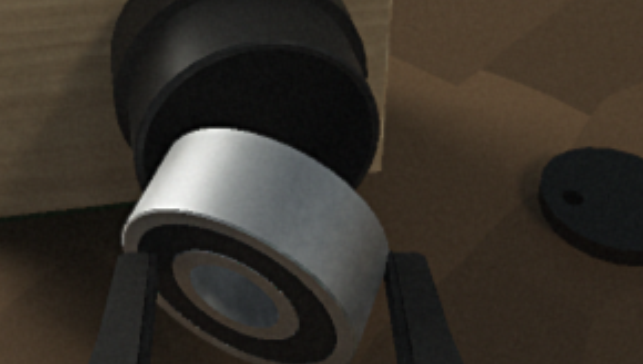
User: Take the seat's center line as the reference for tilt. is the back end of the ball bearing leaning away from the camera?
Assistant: yes
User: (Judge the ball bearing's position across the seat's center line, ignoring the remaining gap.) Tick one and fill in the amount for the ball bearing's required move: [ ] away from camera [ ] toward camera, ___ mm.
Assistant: Toward camera, 2.7 mm
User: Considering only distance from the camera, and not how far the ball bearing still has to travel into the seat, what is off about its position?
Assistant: It is too far from the camera
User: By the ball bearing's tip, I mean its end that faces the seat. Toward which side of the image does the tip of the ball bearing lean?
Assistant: Right
